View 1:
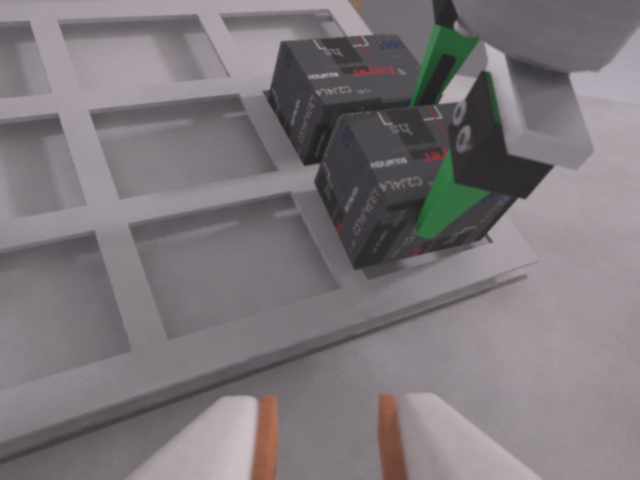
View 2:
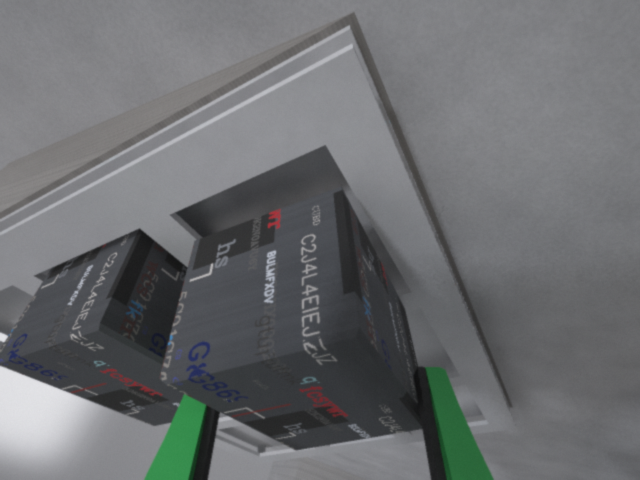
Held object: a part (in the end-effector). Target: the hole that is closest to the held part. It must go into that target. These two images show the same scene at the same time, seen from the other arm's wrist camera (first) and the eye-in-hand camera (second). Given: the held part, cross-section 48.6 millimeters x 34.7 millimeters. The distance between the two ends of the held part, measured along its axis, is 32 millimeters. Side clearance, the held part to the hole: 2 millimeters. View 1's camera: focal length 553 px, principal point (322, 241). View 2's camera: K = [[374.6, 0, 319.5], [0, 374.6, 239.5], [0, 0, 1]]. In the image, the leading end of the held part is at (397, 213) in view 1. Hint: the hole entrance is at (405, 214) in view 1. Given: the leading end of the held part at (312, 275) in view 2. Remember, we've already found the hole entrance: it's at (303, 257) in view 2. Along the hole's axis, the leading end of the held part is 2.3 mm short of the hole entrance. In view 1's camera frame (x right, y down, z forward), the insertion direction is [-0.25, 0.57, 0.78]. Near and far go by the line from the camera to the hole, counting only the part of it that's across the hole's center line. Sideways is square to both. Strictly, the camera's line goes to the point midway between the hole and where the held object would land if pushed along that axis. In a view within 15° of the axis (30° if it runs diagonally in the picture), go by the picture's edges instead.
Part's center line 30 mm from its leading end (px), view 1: (433, 153)
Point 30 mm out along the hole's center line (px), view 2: (298, 375)
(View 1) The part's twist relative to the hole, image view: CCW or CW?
CW
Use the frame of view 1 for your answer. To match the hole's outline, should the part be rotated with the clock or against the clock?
against
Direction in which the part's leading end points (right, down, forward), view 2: [-0.04, -0.73, 0.68]
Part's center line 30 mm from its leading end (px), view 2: (317, 396)
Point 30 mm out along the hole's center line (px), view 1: (443, 153)
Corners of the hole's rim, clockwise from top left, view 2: (169, 214), (325, 144), (411, 292), (291, 325)
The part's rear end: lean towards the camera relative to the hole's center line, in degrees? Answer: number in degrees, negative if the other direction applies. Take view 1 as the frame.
2.5
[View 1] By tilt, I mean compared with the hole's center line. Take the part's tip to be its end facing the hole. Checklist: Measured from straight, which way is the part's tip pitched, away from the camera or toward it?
The tip is pitched 2.5° away from the camera.
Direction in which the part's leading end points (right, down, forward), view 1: [-0.25, 0.53, 0.81]
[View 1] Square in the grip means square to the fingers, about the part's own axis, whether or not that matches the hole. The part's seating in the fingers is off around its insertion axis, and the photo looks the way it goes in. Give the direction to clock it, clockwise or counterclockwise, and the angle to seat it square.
clockwise, 25.8°
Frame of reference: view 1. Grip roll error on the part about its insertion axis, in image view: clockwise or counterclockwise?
counterclockwise
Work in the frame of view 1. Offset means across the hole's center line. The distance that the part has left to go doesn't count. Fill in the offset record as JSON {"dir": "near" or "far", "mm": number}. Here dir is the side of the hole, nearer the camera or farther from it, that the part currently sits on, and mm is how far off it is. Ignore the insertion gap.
{"dir": "near", "mm": 3.8}
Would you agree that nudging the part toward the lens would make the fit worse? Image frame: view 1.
Yes
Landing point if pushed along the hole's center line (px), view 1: (394, 217)
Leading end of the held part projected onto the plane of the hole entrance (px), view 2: (312, 268)
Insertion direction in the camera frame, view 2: [0.00, -0.73, 0.69]
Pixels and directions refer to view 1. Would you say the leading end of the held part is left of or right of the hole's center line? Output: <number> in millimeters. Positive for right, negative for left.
-2.8
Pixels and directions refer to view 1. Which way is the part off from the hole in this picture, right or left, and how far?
Left, 2.8 mm
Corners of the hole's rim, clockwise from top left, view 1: (315, 185), (436, 161), (493, 242), (367, 280)
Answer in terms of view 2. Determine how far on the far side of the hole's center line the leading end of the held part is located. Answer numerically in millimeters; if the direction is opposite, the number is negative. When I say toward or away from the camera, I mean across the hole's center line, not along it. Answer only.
4.1
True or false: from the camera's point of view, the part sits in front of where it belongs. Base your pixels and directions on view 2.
False
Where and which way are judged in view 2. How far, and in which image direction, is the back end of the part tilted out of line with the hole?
2.6° to the right
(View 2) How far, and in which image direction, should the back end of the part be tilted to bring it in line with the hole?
2.6° to the left
